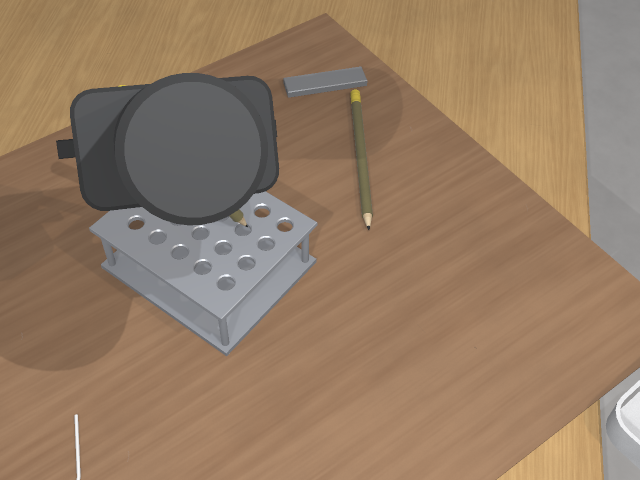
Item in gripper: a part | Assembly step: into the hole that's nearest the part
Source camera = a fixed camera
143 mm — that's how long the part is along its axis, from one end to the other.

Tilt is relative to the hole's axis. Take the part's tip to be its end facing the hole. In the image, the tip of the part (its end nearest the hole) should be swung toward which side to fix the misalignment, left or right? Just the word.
left
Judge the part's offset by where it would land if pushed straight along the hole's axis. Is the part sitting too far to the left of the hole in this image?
No
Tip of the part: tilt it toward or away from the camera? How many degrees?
Toward, 4.1°
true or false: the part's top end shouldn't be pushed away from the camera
false
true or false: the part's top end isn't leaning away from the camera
true
